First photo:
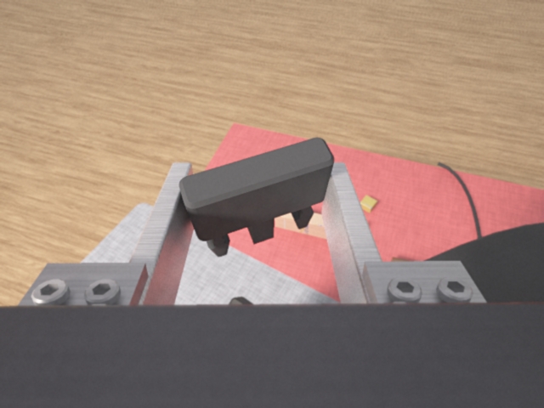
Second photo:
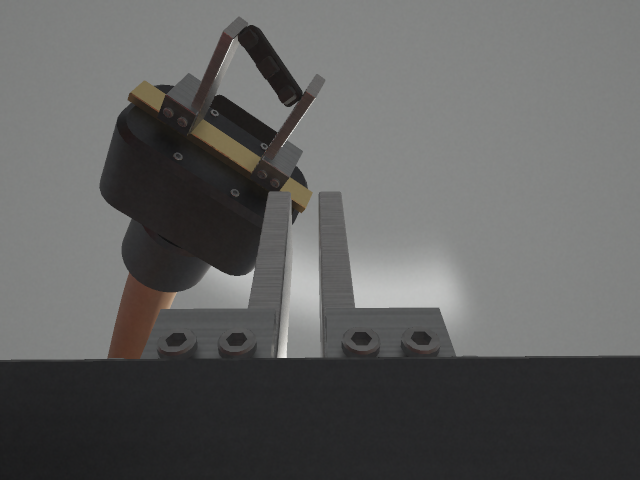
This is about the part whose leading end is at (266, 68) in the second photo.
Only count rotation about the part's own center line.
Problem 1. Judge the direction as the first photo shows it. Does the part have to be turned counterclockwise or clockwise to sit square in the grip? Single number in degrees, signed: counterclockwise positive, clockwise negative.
-20
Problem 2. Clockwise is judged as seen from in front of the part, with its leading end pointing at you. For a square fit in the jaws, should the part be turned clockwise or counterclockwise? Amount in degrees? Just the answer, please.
Counterclockwise, 20 degrees
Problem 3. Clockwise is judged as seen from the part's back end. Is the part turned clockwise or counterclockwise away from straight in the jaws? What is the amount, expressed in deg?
Counterclockwise, 20 degrees
